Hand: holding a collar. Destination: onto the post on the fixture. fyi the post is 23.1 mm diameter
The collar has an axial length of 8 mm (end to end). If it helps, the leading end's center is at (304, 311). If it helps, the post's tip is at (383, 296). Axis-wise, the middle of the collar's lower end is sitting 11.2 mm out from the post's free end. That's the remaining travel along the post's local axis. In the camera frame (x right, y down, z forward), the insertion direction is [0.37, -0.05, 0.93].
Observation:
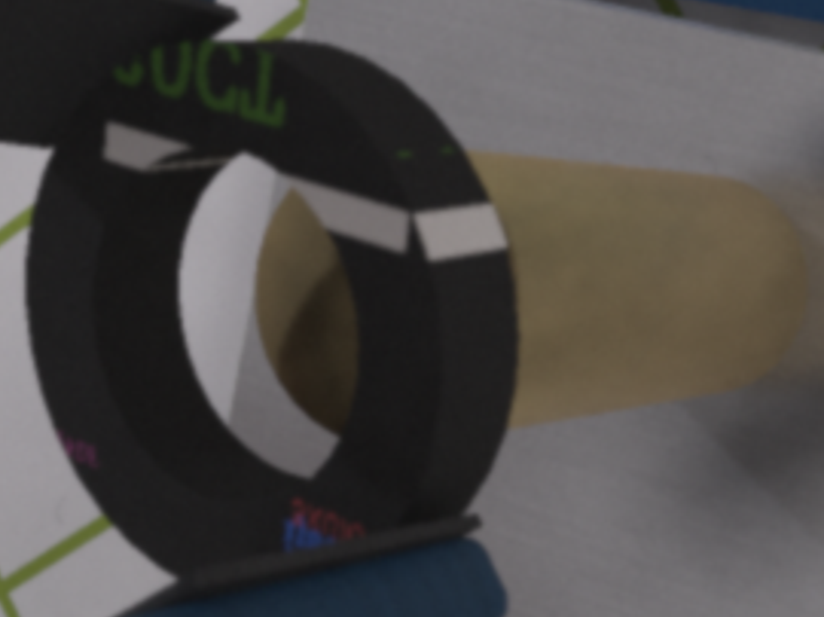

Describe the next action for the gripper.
Swing the collar's rear end 6° up in the image and 9° toward the camera, pivoting on its leading end. Shift the collar 0.9 mm up in the image. Then slide it straight on.

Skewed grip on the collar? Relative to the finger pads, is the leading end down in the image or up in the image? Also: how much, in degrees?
Up, 1°
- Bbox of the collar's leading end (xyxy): [114, 39, 521, 572]
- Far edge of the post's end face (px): (254, 301)
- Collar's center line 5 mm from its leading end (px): (253, 320)
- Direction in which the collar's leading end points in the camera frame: [0.51, -0.15, 0.85]
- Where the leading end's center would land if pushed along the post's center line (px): (388, 307)
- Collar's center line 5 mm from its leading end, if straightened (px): (262, 313)
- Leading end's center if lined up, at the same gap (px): (298, 299)
